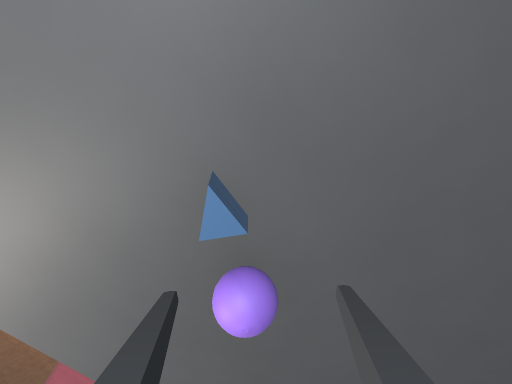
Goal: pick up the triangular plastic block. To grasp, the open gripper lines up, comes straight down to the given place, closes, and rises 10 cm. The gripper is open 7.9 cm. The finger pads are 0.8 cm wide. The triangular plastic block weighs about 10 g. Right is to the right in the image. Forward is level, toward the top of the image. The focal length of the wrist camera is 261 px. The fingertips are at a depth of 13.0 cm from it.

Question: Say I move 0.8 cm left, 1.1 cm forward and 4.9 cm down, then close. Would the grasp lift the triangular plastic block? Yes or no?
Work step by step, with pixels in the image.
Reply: Open fingertips: (180, 221) and (303, 217)
Their height above the table: 1.1 cm
Way in: clear.
The fingers overlap it by 0.9 cm from their tips.
Width at the pads: 2.8 cm
Once gripped, the pads press on it head-on.
Weight: about 10 g
Center of mass: (220, 212), 0.6 cm horizontally from the middle of where it's gripped
The pads can hold that.
Answer: Yes

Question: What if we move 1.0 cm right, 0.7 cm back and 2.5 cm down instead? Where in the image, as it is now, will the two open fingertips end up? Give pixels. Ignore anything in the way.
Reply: (205, 268) and (338, 264)

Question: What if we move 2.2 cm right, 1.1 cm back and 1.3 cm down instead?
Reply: (224, 290) and (365, 285)

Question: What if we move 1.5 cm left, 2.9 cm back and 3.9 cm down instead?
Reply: (175, 277) and (291, 274)
